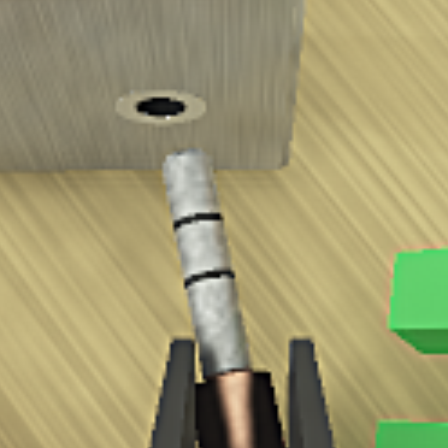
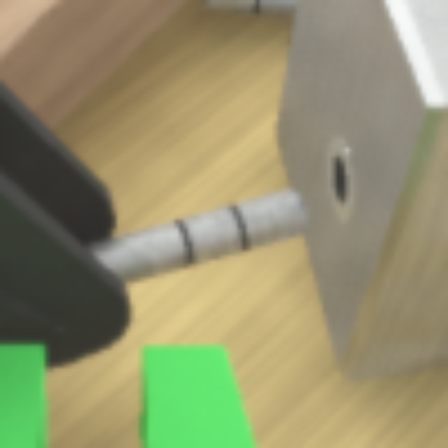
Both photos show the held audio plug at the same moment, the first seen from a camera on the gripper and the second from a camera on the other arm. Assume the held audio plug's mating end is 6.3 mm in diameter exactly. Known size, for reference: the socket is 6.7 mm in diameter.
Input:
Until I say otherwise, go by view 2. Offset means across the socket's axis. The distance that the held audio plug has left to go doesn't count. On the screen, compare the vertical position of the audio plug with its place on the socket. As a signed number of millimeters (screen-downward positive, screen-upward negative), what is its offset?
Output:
+4 mm
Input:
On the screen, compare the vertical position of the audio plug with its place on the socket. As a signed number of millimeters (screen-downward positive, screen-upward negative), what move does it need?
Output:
-4 mm
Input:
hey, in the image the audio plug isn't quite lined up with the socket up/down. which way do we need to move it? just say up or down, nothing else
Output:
up
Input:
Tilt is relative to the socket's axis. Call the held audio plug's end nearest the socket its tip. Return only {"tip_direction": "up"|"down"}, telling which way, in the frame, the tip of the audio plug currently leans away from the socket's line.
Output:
{"tip_direction": "up"}
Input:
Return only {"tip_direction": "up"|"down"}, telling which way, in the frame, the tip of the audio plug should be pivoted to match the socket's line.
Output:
{"tip_direction": "down"}
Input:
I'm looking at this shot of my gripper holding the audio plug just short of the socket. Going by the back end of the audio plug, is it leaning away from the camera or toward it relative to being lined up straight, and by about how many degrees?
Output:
Toward the camera, 6°
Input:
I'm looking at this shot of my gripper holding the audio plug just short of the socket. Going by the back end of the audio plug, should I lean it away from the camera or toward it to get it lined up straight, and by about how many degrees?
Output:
Away from the camera, 6°
